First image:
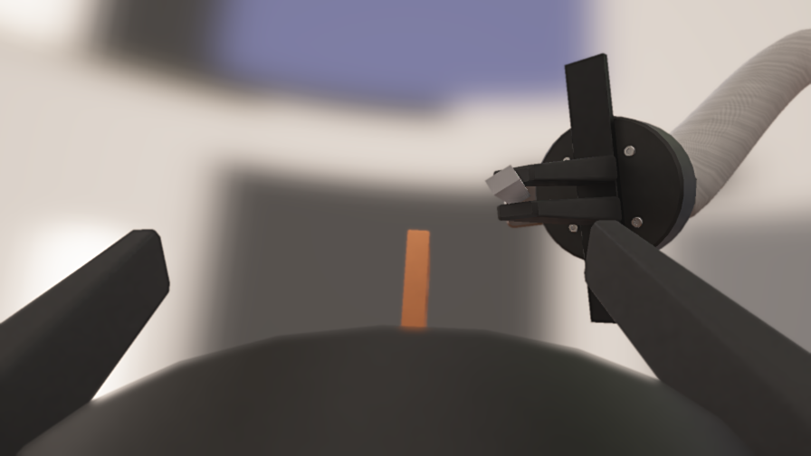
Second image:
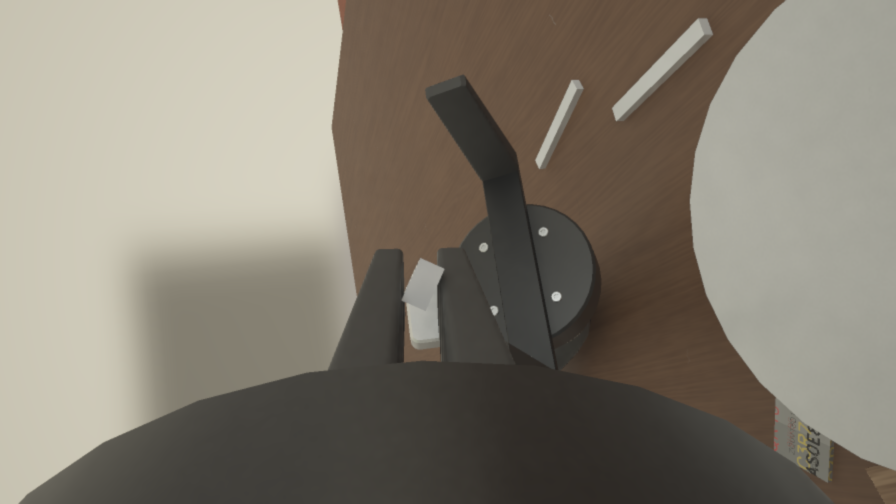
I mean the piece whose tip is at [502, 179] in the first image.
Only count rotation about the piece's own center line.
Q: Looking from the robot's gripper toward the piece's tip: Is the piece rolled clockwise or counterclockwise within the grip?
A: clockwise
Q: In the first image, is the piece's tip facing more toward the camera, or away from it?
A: toward
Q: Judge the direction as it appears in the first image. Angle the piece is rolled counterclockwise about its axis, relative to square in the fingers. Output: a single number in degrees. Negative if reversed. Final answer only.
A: 25
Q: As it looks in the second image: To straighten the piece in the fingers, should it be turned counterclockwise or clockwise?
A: counterclockwise
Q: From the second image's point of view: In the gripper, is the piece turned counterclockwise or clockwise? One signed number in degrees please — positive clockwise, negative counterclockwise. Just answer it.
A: 25
